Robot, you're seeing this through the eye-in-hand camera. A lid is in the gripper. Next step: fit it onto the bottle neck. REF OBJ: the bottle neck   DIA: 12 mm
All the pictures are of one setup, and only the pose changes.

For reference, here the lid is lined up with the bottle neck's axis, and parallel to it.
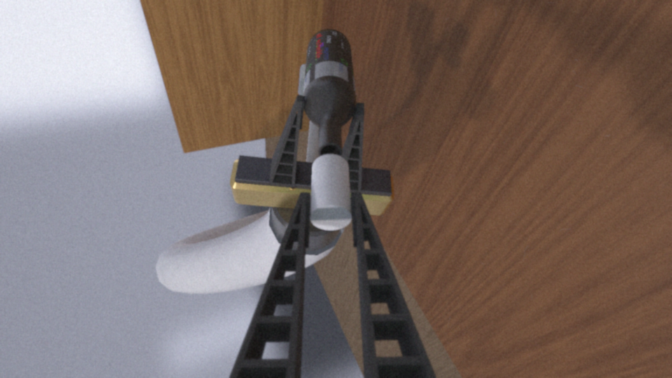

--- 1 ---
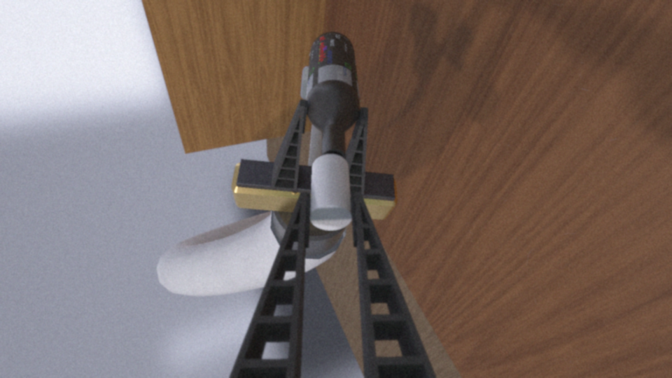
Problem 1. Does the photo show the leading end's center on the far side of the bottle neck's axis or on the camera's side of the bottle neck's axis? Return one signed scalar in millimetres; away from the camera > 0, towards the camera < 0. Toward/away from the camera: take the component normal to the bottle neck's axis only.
0.1
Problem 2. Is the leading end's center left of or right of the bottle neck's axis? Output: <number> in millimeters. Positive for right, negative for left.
-1.6
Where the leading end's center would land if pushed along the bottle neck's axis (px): (330, 158)

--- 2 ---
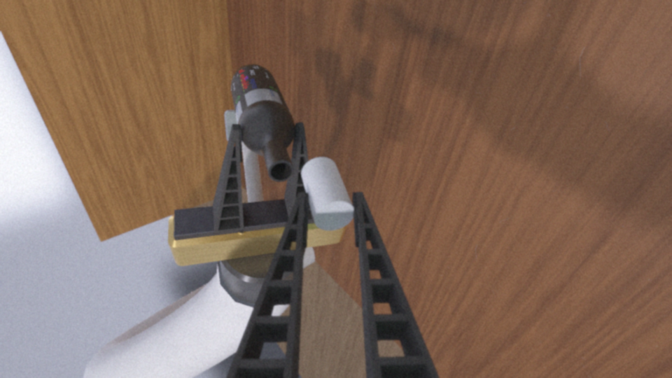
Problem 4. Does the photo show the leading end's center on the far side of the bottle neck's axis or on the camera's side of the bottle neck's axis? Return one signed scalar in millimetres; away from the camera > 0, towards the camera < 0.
6.3
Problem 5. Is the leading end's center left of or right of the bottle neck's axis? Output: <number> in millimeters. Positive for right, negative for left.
16.3
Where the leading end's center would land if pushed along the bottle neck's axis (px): (318, 169)

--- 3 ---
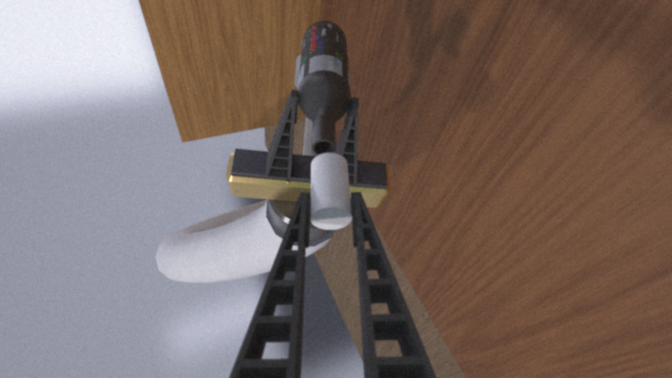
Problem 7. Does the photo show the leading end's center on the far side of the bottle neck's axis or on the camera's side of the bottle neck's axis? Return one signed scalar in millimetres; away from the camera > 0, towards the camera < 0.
-1.1
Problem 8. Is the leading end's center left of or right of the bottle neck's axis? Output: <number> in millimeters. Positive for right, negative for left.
2.6
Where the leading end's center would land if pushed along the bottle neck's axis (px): (329, 147)

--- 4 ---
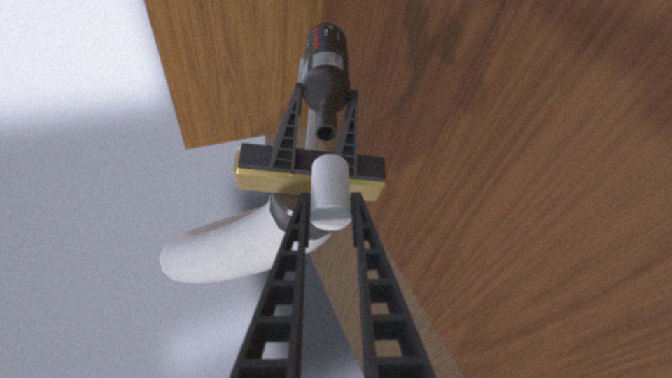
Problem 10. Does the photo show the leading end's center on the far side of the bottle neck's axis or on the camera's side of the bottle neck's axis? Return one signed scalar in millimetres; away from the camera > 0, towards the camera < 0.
-3.5
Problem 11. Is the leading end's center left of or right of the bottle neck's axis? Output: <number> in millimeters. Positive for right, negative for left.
2.0
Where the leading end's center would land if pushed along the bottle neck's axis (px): (330, 128)

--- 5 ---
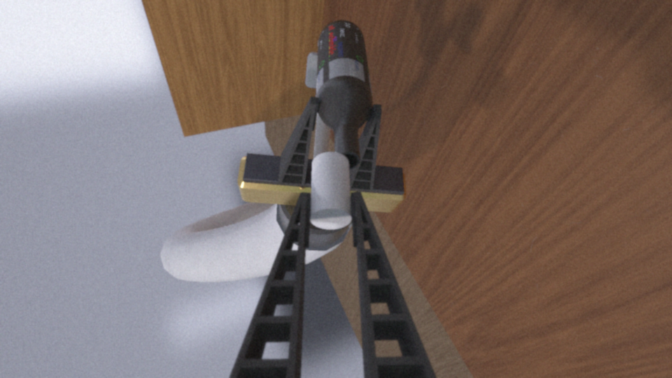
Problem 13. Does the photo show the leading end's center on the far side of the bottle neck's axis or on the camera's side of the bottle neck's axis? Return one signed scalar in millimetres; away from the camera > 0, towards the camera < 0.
0.5
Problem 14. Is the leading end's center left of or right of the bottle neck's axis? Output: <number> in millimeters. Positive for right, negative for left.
-7.9
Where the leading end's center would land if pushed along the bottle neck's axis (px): (330, 162)

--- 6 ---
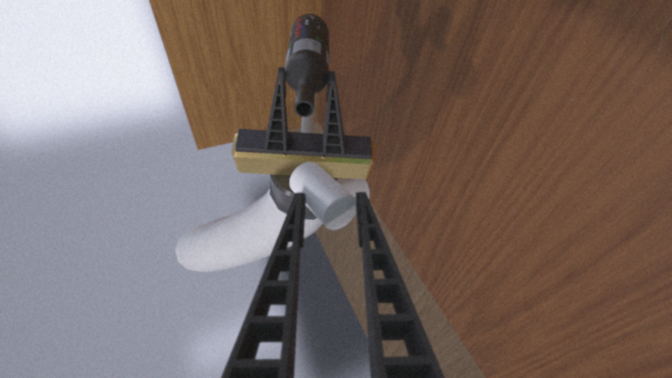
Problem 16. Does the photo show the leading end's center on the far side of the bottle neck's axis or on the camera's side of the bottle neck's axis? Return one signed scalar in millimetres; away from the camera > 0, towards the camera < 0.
-5.1
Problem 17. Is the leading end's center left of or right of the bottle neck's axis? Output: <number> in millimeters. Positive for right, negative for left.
3.3
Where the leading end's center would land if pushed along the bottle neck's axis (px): (310, 102)

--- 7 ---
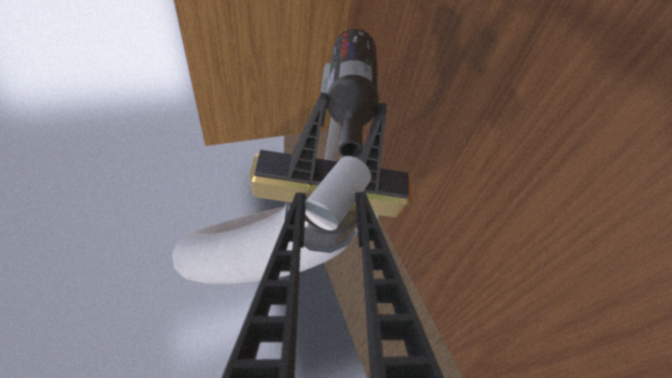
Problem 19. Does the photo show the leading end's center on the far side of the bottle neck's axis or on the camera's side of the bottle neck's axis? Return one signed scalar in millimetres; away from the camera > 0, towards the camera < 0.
-0.8
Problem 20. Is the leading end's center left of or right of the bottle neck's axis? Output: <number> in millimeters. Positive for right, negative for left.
2.5
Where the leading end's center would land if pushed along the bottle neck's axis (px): (355, 149)
